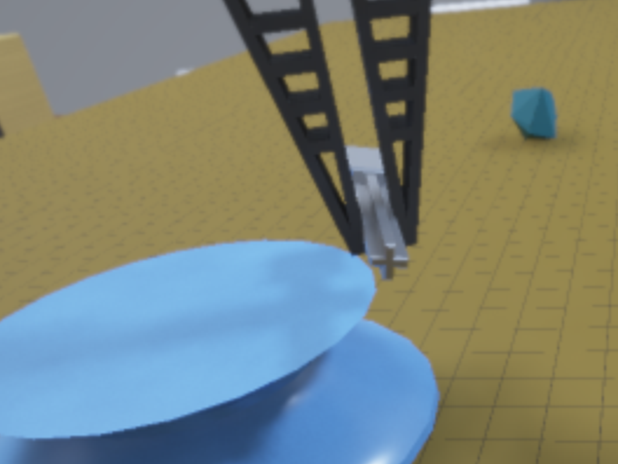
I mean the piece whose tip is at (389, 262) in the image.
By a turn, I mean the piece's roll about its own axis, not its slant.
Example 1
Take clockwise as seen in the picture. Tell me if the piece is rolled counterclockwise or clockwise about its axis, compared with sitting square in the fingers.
clockwise

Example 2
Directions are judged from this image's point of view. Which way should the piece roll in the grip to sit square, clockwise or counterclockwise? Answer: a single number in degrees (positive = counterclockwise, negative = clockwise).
15

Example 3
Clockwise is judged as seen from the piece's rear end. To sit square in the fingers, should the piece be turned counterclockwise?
no
